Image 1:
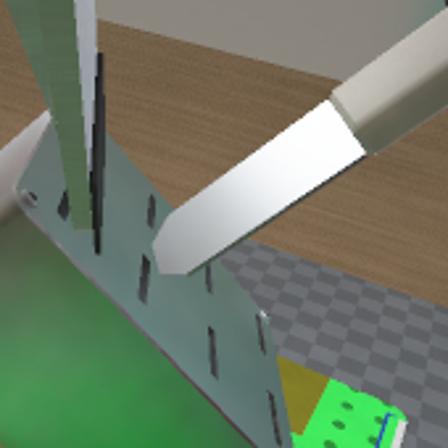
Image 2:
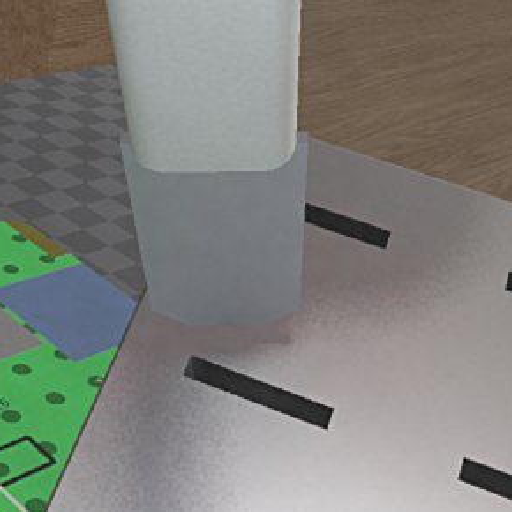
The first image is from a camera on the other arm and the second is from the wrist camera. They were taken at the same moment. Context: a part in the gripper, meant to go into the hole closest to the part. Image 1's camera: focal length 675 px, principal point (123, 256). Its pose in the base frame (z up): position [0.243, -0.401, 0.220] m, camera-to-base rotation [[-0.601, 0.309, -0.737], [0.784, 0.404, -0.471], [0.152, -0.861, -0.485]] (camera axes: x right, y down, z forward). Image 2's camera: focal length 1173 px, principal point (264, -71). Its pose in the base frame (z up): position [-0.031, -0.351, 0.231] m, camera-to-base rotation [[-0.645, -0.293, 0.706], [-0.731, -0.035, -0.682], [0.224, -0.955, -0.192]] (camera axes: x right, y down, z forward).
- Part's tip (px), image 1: (156, 260)
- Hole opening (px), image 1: (144, 278)
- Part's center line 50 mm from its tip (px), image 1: (305, 155)
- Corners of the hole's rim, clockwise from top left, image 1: (143, 253), (150, 261), (146, 306), (137, 297)
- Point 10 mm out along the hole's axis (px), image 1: (170, 260)
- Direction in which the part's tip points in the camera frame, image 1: [-0.76, 0.54, 0.37]
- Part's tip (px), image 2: (226, 323)
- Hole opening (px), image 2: (257, 391)
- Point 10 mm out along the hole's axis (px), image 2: (257, 371)
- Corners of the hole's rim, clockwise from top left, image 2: (190, 354), (334, 408), (327, 430), (182, 375)
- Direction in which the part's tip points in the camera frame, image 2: [0.00, 0.64, 0.77]
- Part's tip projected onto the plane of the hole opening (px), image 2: (228, 344)
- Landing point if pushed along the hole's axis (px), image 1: (130, 278)
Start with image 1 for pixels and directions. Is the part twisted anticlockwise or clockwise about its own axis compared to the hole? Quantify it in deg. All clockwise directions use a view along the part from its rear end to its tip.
Anticlockwise, 21 degrees
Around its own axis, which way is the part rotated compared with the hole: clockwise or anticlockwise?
Anticlockwise
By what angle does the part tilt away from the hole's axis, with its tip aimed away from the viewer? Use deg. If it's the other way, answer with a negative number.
0
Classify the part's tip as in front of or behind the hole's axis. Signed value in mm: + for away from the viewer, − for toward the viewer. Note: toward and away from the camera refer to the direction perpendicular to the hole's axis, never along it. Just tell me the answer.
-9.4
